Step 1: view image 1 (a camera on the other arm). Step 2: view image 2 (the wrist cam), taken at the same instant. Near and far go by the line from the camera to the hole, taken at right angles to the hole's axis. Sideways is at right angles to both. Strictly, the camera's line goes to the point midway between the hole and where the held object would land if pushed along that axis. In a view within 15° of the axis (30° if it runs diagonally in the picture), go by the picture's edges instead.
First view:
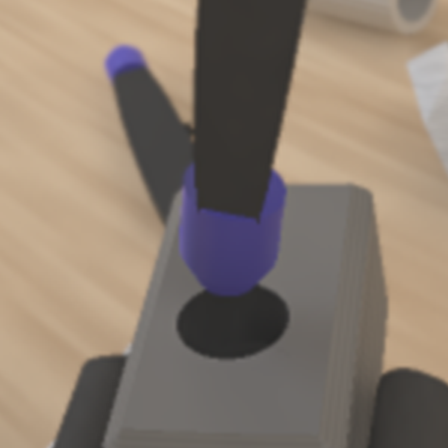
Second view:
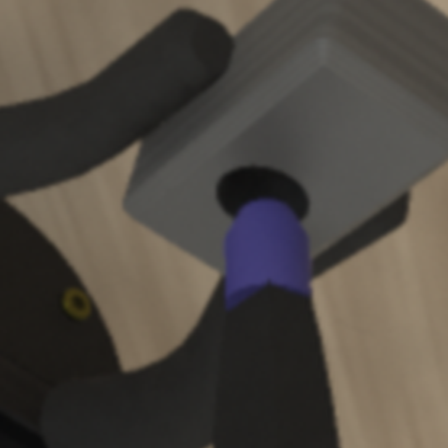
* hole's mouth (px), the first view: [232, 319]
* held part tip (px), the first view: [225, 274]
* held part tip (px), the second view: [266, 213]
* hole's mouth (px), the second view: [262, 198]
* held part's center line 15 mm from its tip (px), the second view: [270, 348]
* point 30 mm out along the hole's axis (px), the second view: [212, 443]
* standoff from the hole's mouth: 3 mm
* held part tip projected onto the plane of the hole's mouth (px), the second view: [271, 188]
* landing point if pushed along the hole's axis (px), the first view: [232, 304]
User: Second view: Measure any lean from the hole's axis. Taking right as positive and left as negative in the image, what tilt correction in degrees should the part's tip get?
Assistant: 11°
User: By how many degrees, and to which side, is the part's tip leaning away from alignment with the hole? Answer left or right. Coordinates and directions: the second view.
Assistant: 11 degrees, left
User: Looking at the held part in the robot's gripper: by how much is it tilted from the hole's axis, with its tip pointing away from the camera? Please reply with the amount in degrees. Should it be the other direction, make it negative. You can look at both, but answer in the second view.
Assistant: -8
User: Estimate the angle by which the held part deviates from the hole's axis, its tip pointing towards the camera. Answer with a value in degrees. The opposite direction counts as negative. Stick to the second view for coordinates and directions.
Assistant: +8
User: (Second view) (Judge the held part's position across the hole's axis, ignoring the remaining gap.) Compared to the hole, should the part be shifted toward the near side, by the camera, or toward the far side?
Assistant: Toward the far side, 2 mm.
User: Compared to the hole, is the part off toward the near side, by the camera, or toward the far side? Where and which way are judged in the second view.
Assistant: Toward the near side, 2 mm.
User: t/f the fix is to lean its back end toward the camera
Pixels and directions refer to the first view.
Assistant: false
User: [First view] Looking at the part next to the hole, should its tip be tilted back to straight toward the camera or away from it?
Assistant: Its tip should be tilted back toward the camera.
